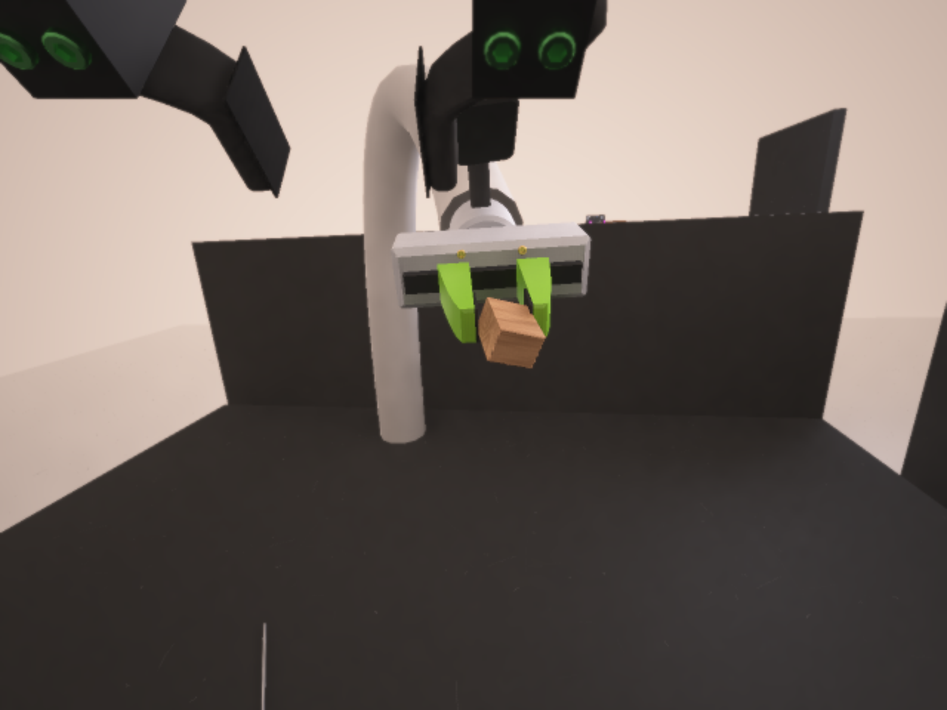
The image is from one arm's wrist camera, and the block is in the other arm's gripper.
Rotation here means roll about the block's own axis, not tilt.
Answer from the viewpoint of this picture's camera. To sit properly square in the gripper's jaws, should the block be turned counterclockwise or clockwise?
Counterclockwise
